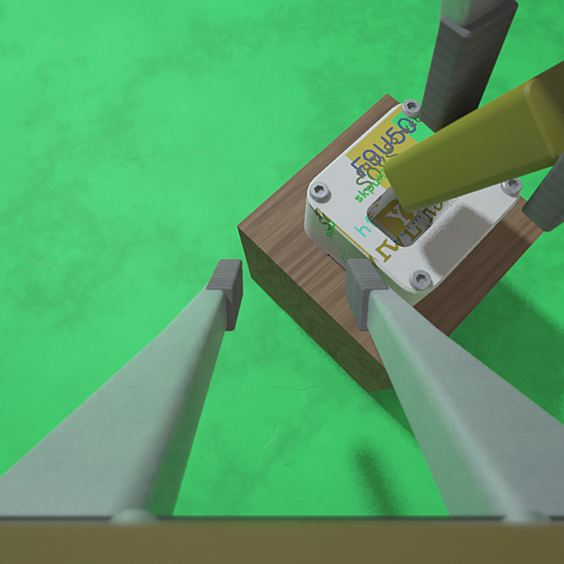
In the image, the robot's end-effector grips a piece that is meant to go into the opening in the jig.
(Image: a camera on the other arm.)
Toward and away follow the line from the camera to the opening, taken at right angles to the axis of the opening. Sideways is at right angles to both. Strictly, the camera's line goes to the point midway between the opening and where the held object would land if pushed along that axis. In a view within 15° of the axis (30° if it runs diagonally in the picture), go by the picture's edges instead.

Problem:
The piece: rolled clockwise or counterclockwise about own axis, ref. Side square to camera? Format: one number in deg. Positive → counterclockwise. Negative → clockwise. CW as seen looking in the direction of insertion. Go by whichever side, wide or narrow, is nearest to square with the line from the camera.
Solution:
5

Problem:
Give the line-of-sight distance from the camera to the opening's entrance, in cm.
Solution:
15.4 cm

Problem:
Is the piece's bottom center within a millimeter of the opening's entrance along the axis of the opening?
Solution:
No

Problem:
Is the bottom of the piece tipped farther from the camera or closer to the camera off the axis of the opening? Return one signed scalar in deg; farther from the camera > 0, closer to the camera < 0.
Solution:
1

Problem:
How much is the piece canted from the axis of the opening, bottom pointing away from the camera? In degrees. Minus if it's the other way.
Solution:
1

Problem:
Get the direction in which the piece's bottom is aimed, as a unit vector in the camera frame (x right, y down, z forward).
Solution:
[-0.33, 0.04, 0.94]

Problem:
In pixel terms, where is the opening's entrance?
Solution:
(409, 206)

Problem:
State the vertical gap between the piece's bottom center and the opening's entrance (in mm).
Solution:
19

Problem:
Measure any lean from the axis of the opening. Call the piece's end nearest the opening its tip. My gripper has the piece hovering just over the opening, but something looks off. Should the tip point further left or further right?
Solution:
Further right.

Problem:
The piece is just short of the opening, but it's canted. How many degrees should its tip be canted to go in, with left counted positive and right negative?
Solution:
-24°

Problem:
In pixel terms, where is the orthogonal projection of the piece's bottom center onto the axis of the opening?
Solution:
(427, 177)

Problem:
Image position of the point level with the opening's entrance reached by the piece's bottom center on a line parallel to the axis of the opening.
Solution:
(404, 203)

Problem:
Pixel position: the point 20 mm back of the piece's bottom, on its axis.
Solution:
(471, 150)

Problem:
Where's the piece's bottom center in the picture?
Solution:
(421, 173)

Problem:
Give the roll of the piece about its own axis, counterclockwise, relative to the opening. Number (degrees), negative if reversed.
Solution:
-11

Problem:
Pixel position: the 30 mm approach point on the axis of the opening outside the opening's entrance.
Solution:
(439, 157)
